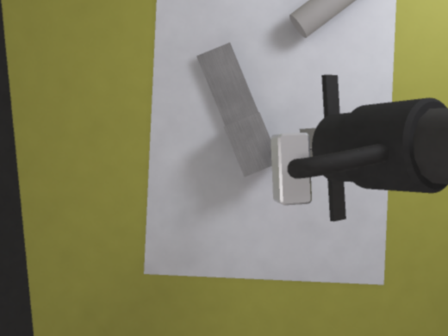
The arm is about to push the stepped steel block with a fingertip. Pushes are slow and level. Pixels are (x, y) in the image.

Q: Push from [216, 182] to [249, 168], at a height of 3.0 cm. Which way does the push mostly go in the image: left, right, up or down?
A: right

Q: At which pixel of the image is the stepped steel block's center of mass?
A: [246, 129]

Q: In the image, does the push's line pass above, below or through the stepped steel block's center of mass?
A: Below it

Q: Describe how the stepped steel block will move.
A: It slides, and turns counterclockwise by about 20° (seen from above).
